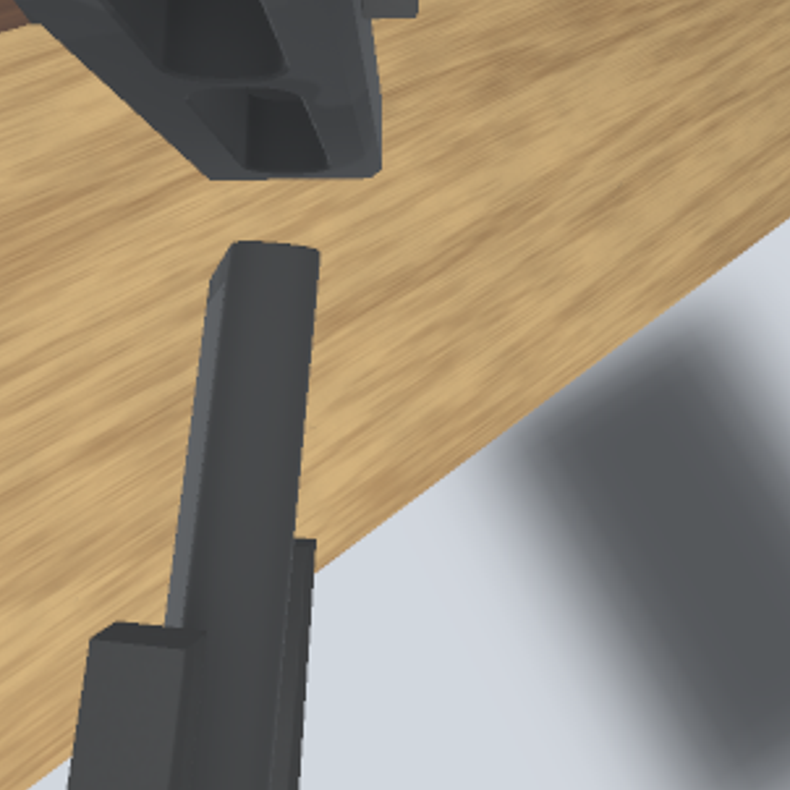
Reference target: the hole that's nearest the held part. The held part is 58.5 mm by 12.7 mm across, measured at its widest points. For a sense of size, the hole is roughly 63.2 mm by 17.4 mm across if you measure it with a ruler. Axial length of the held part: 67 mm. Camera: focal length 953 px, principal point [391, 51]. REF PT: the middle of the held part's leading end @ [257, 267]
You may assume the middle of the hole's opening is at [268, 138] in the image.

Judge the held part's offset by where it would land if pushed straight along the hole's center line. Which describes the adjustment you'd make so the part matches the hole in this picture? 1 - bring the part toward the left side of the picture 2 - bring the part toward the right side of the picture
2
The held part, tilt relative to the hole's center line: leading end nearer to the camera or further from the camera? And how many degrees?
further, 1 degree
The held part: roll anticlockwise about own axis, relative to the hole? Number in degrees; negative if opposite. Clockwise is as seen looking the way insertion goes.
-15
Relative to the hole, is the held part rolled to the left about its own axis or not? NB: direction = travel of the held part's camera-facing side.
no
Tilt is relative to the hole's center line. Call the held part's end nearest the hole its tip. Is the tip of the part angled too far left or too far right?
Too far right
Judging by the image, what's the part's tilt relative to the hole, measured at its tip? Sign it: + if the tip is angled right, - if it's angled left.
5°
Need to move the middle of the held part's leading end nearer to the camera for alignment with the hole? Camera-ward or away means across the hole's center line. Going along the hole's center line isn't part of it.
no
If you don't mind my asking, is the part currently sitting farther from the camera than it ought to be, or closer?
closer
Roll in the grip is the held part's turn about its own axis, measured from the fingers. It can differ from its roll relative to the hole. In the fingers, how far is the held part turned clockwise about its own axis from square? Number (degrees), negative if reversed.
21
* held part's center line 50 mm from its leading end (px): [217, 617]
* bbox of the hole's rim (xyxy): [188, 88, 328, 173]
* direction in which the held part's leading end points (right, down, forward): [0.07, -0.94, 0.34]
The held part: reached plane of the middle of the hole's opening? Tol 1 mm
no
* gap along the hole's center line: 23.6 mm
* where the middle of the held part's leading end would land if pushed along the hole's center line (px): [262, 126]
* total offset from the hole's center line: 8.7 mm
